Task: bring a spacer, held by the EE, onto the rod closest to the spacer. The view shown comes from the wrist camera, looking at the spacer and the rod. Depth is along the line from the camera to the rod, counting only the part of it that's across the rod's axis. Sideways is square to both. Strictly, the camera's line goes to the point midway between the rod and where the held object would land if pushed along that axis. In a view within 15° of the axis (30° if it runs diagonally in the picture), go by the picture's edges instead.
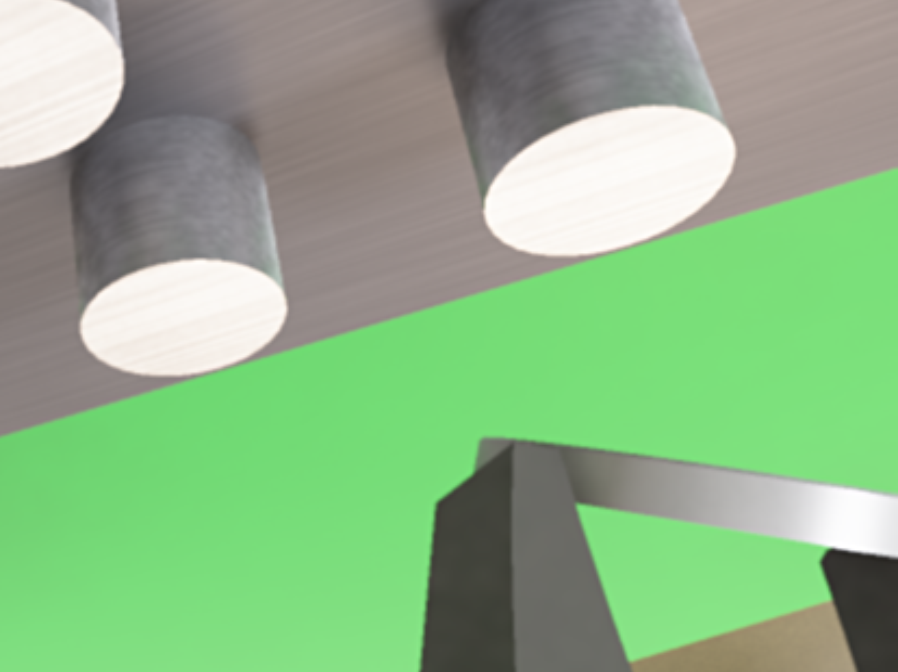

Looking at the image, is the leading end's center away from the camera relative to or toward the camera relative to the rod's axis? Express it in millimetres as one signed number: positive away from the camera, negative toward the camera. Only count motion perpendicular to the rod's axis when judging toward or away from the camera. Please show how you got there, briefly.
Leading end at x=704, y=470, rod at x=606, y=185
Gap along the axis ≈ 30.2 mm
Pushed straight on, it lands at x=603, y=160
Its miss has a component of 25.1 px toward the camera
Scale that way ≈ 6.75 px/mm
Offset = 25.1 / 6.75 = 3.7 mm
So: -3.7
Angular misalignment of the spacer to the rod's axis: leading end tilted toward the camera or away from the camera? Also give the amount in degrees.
toward, 23°
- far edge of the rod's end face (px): x=625, y=244
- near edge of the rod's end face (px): x=584, y=119
